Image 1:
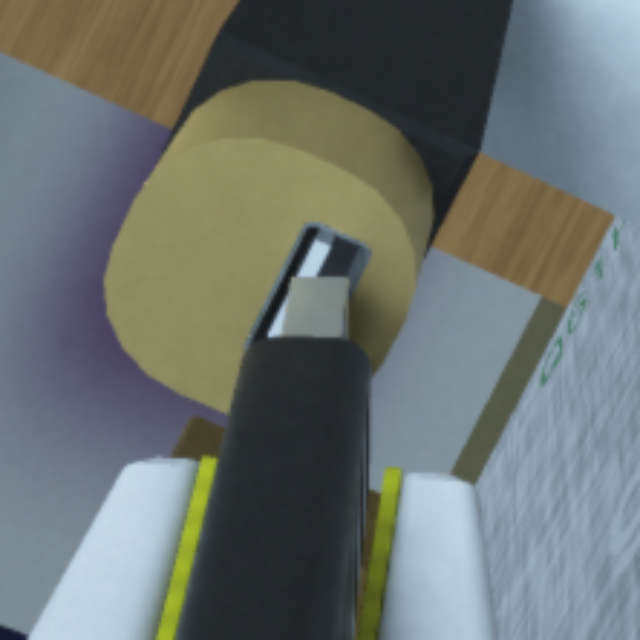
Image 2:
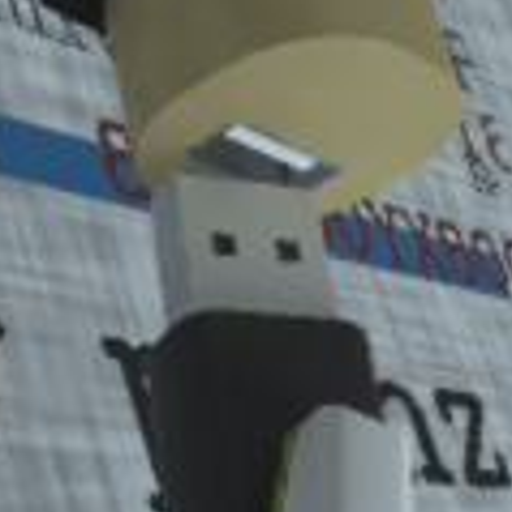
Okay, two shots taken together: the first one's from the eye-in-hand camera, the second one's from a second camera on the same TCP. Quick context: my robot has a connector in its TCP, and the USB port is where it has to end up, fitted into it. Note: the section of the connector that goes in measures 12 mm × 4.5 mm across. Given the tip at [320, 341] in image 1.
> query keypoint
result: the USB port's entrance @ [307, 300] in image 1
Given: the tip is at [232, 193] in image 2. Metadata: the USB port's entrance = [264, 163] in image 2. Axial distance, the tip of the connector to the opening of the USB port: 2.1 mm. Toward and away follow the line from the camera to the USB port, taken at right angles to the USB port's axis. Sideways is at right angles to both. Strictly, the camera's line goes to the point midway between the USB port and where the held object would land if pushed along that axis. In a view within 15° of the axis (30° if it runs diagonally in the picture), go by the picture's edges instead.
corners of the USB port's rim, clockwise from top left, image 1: [309, 222], [369, 249], [305, 376], [246, 350]
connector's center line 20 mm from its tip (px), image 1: [296, 486]
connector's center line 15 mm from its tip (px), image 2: [261, 377]
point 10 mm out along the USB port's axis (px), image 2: [294, 277]
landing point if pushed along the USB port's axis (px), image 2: [227, 170]
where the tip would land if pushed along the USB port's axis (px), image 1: [324, 329]
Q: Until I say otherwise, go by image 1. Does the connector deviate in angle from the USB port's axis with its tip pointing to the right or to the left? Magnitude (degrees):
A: left, 5.0°
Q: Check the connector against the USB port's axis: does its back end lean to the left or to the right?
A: right
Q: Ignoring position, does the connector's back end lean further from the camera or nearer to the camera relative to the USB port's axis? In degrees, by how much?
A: further, 1.3°
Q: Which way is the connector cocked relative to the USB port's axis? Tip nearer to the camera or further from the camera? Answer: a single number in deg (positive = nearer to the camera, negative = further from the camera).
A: +1.3
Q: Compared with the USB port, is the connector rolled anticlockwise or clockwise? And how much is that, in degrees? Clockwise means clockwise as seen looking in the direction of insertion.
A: anticlockwise, 23.0°
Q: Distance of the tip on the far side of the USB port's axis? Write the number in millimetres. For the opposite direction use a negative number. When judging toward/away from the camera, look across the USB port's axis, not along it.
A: +2
